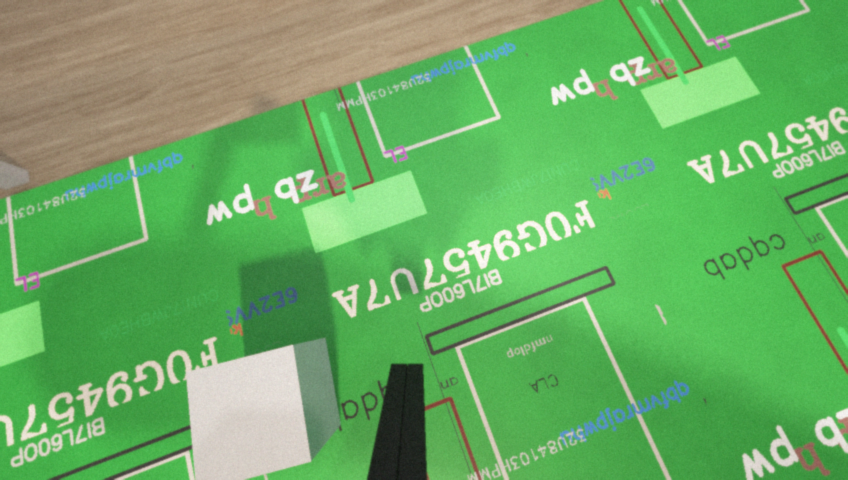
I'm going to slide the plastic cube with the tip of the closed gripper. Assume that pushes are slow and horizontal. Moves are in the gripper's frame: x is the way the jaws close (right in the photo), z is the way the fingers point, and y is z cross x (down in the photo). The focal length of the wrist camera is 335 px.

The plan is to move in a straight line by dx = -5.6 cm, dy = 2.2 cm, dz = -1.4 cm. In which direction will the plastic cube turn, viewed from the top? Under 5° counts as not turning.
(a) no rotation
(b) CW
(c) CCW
b

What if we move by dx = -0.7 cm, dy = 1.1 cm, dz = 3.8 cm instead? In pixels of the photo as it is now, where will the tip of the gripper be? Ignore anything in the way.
(399, 341)

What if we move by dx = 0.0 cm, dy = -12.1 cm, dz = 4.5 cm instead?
(406, 88)

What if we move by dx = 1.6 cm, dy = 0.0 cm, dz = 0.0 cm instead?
(443, 372)

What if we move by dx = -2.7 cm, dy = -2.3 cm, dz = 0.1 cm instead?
(343, 327)

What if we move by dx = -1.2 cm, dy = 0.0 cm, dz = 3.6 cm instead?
(389, 326)

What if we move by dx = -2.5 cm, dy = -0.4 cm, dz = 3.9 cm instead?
(366, 316)
